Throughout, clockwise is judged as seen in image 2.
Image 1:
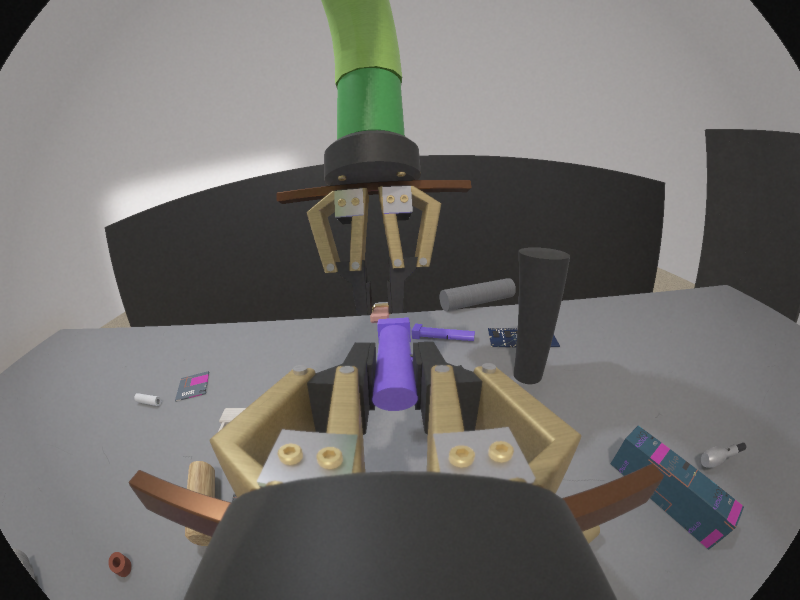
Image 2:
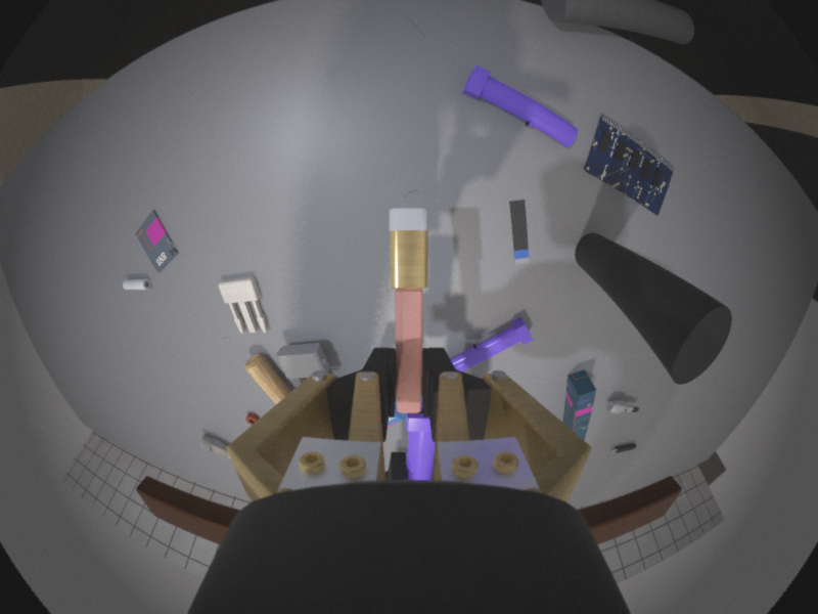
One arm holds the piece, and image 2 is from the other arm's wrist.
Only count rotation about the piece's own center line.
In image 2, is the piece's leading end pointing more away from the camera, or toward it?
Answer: toward
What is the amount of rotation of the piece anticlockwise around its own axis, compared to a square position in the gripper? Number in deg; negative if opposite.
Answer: -3
